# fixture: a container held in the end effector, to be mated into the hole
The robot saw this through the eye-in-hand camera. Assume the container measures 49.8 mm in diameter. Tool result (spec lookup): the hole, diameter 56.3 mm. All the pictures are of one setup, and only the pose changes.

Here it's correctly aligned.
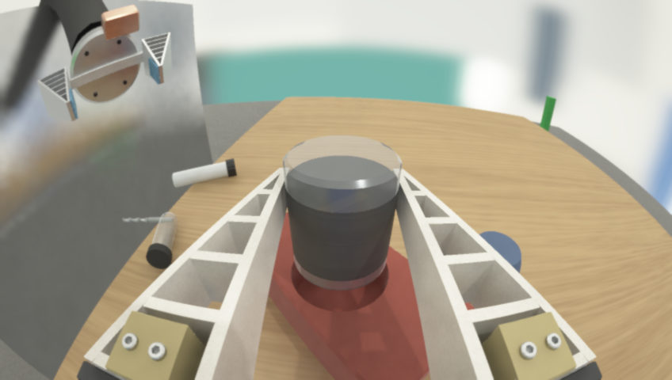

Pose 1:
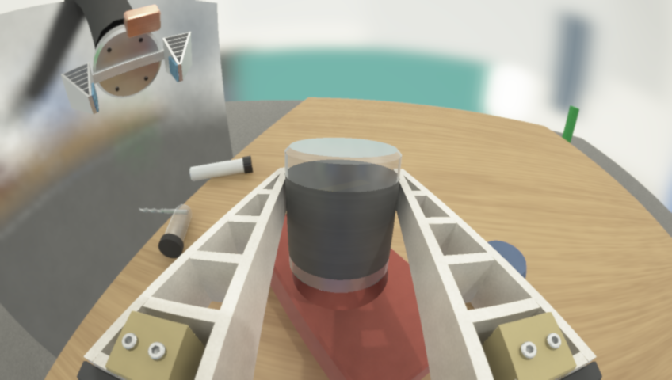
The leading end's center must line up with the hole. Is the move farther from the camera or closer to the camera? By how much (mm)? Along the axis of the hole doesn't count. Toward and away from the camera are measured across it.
farther, 10.8 mm
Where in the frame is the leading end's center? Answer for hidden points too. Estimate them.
[338, 263]
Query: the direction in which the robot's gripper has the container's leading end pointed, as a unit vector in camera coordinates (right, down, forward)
[-0.03, 0.94, 0.34]

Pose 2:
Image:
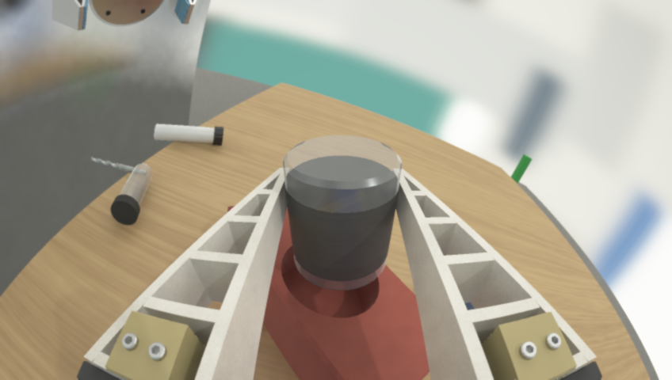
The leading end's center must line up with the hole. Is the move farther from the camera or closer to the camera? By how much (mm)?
closer, 6.2 mm
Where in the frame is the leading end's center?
[340, 255]
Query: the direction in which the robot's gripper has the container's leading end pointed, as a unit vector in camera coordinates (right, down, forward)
[-0.01, 0.85, 0.53]

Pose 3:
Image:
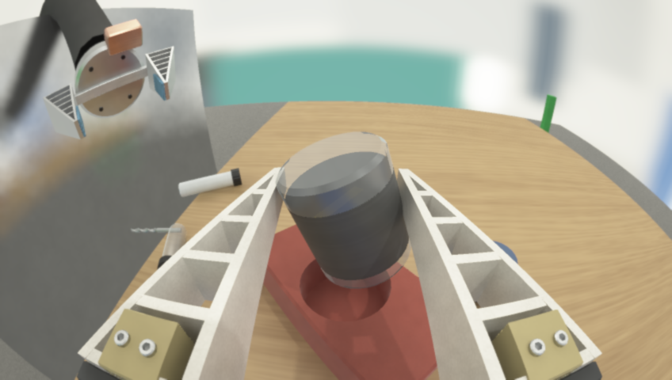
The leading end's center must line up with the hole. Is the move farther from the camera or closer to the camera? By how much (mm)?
farther, 0.5 mm
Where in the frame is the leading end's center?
[365, 252]
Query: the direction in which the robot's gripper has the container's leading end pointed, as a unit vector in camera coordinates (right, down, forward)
[0.33, 0.80, 0.50]

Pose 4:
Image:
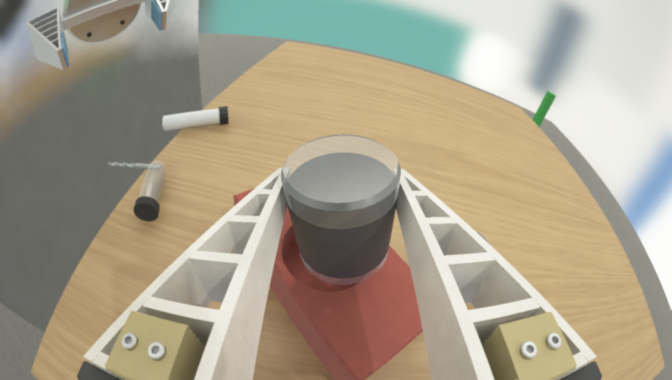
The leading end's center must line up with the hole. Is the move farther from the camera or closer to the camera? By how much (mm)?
farther, 2.9 mm
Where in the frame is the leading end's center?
[344, 247]
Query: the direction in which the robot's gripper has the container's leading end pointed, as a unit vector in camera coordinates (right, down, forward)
[0.05, 0.73, 0.68]

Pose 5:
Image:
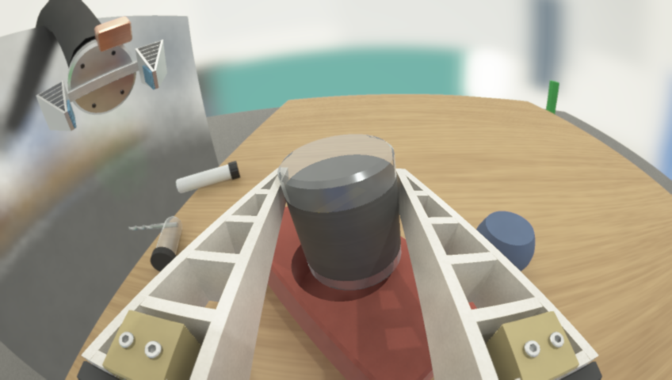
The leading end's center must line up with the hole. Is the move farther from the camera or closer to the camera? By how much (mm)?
farther, 0.4 mm
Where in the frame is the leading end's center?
[354, 255]
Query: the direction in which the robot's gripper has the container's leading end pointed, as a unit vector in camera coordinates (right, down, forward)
[0.18, 0.85, 0.50]

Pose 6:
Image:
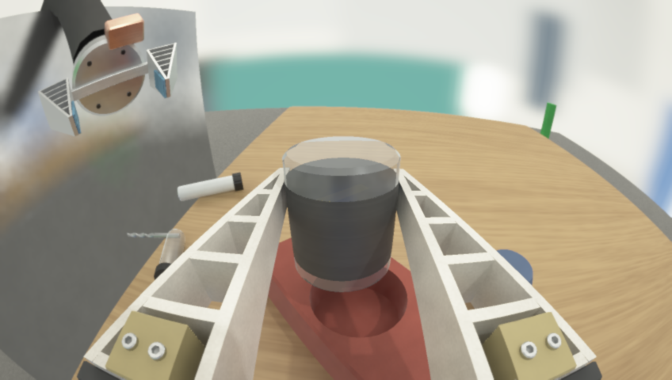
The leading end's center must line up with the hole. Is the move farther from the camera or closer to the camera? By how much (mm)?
closer, 4.8 mm
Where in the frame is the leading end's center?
[342, 260]
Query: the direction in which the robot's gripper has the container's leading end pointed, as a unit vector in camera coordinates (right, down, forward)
[0.02, 0.90, 0.43]

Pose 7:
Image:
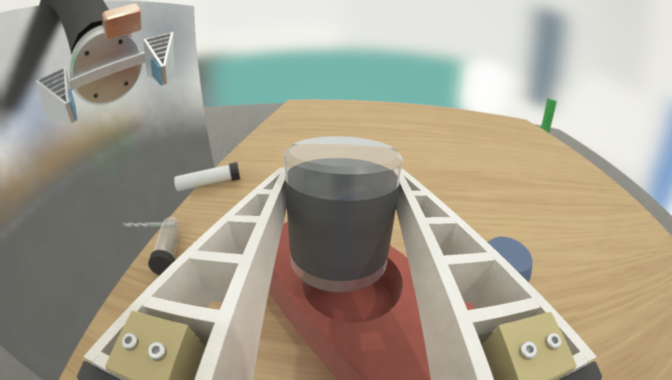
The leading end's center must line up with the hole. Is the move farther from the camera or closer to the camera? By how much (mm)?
closer, 1.1 mm
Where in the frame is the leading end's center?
[338, 260]
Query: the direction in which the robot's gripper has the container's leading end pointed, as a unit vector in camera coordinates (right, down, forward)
[-0.03, 0.91, 0.41]
